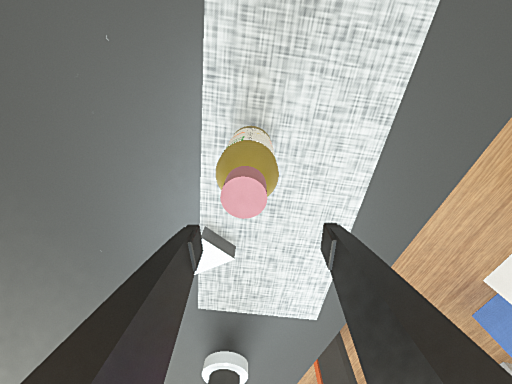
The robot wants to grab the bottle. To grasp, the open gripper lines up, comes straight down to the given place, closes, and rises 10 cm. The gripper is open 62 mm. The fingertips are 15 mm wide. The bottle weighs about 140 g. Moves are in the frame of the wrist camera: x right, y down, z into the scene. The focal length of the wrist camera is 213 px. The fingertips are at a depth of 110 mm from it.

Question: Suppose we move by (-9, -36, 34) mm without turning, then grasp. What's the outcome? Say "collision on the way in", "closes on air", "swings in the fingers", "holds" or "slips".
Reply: holds

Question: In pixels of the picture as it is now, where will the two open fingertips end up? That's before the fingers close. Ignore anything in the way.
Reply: (201, 174) and (292, 172)

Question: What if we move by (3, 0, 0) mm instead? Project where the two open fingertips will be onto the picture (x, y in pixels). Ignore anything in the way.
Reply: (208, 238) and (327, 236)

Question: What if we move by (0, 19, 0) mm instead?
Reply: (202, 274) and (321, 273)
